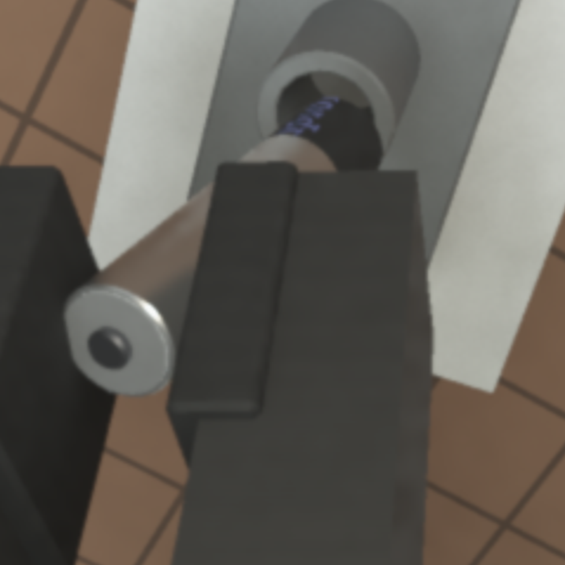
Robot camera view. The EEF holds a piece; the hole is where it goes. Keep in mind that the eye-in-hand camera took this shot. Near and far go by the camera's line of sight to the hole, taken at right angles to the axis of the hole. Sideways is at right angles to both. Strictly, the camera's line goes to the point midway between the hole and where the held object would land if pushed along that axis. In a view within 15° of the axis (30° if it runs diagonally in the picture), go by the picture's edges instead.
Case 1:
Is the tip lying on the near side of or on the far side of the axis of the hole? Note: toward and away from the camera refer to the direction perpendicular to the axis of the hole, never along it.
Near side
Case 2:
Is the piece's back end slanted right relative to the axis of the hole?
No
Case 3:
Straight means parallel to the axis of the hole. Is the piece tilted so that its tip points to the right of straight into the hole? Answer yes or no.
yes
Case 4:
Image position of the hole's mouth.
[324, 119]
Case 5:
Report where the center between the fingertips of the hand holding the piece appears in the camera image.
[170, 260]
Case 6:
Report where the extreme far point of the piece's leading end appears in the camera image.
[322, 176]
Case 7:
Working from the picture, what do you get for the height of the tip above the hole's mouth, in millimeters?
7.3 mm
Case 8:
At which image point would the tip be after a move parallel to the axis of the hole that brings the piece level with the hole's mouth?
[351, 117]
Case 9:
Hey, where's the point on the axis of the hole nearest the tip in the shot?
[311, 144]
